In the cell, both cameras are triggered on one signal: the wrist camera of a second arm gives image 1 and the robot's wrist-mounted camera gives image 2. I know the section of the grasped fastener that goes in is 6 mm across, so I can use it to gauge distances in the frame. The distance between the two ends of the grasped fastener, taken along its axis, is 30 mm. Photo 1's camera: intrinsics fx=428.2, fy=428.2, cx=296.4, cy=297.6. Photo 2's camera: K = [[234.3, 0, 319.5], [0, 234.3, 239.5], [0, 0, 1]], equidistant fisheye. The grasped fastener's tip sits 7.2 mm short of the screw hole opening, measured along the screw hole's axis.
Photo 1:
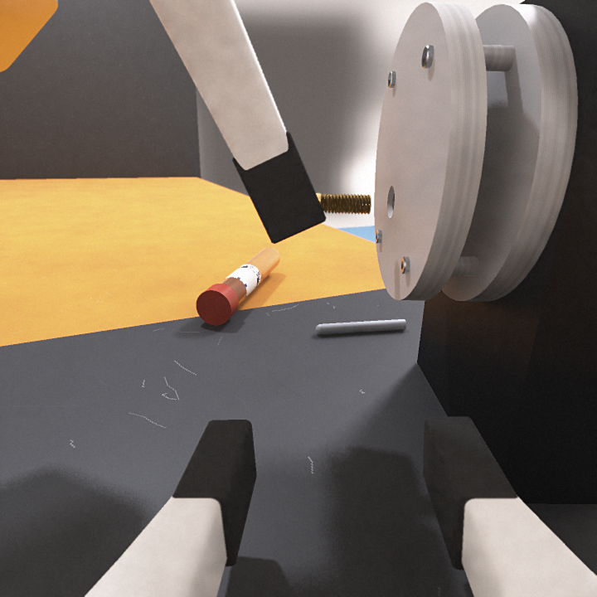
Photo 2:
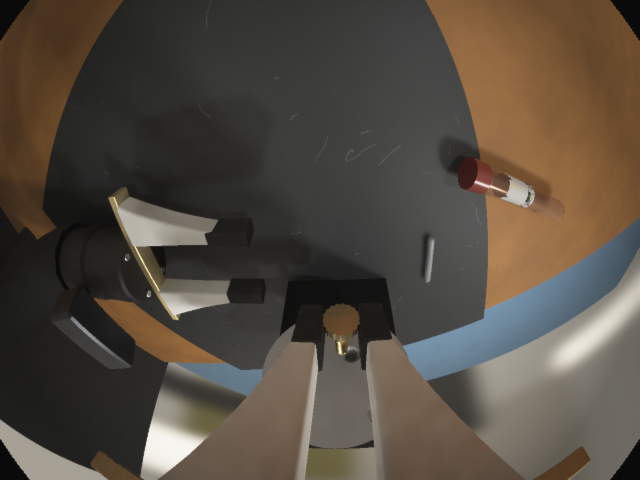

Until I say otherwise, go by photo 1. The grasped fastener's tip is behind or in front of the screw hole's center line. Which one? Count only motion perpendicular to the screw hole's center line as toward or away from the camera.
in front
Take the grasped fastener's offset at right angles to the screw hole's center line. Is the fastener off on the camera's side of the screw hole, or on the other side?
the camera's side
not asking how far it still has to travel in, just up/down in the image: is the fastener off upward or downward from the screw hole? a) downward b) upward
a
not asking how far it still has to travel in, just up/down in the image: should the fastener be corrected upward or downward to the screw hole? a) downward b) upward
b
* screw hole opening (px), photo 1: (390,202)
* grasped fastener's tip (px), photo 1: (369,204)
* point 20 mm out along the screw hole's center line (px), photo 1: (325,200)
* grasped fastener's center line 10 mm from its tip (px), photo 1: (335,203)
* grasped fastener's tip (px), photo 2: (341,349)
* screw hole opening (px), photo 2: (351,354)
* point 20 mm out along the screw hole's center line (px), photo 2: (352,338)
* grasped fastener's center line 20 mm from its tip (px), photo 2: (341,331)
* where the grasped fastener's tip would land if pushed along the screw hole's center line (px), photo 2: (341,354)
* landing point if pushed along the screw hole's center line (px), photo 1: (394,204)
